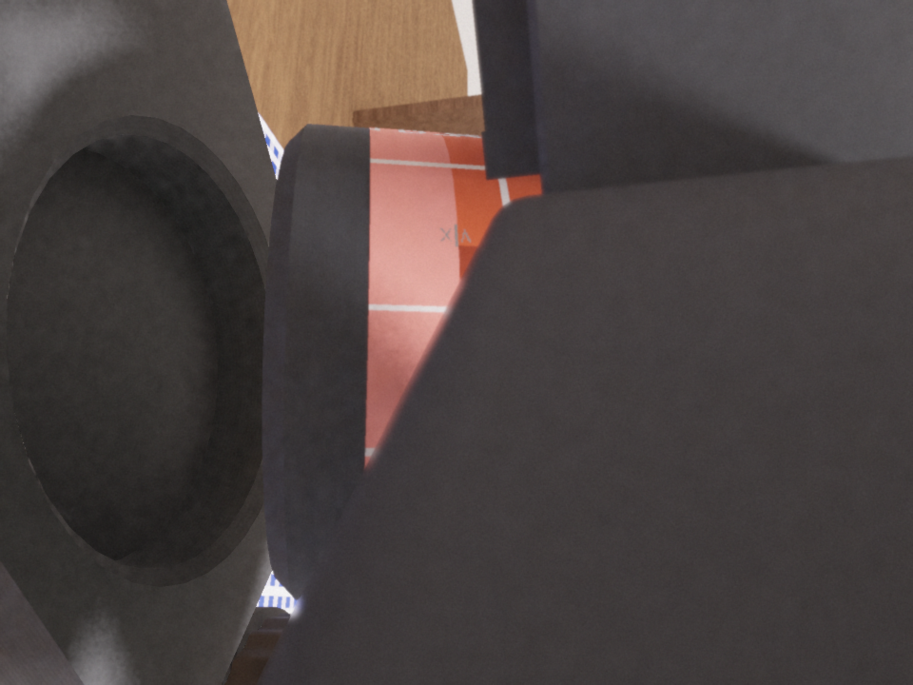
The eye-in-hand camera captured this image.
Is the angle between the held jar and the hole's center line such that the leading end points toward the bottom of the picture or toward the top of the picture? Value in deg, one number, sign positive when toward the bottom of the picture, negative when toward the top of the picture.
-5
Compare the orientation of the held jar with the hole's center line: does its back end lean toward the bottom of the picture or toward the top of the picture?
down
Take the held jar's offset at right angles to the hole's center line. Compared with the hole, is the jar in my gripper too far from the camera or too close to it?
It's too close to the camera.
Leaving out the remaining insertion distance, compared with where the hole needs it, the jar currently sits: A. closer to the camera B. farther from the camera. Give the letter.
A
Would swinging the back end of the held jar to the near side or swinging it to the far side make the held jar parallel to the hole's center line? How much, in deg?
19° to the near side
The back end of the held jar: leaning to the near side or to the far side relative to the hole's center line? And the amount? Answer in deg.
19° to the far side
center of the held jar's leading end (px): [291, 359]
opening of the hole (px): [194, 349]
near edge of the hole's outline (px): [25, 357]
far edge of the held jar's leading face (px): [306, 351]
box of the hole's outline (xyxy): [24, 133, 284, 568]
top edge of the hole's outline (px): [180, 141]
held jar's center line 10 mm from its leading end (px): [372, 360]
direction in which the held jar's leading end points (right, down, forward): [-0.99, -0.02, -0.15]
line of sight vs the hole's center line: 58°
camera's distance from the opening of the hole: 9.6 cm
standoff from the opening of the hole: 16.4 mm
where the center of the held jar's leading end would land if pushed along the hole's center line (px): [169, 367]
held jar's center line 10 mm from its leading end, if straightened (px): [369, 354]
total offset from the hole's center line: 6.4 mm
